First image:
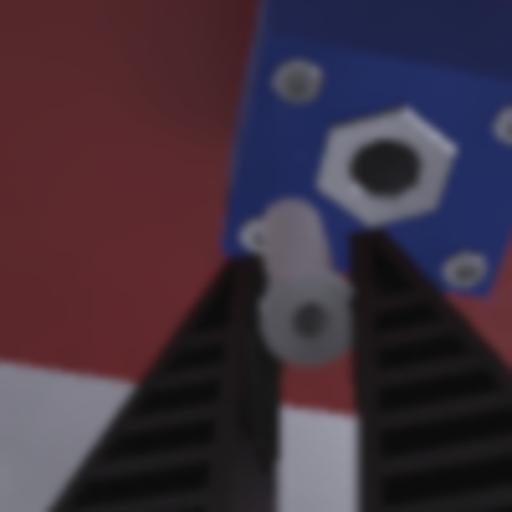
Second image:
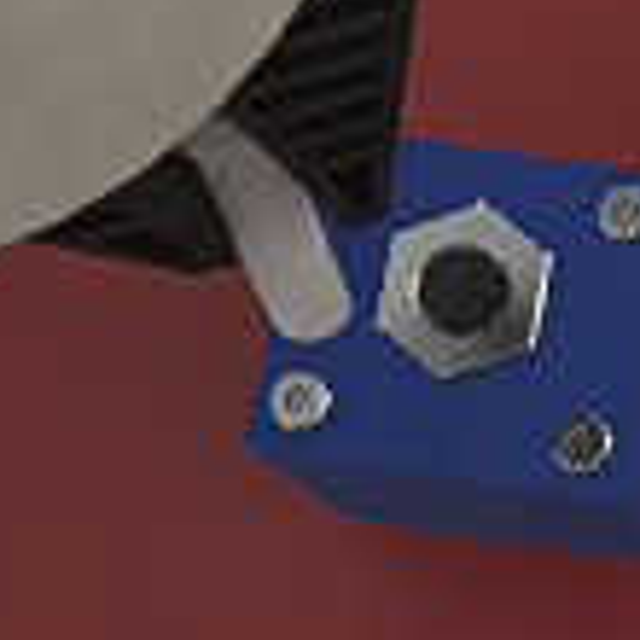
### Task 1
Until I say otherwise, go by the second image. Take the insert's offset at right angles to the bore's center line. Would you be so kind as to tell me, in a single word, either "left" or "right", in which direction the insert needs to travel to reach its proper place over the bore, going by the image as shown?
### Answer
right
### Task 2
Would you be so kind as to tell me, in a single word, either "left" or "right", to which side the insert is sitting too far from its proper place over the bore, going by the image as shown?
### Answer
left
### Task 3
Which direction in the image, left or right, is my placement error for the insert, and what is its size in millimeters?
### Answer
Left, 12.7 mm
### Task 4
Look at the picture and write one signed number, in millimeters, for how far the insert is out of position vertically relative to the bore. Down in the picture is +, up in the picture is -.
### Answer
+4.9 mm
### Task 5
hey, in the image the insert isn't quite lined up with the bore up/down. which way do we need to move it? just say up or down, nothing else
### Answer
up
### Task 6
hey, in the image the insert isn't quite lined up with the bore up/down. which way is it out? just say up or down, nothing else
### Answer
down
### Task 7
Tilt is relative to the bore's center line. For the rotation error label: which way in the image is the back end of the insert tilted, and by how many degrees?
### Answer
Right, 4°
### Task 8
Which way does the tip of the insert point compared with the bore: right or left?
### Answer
Left
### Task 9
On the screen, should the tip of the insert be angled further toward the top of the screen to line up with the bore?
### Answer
Yes
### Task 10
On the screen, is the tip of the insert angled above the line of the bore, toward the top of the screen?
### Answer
No
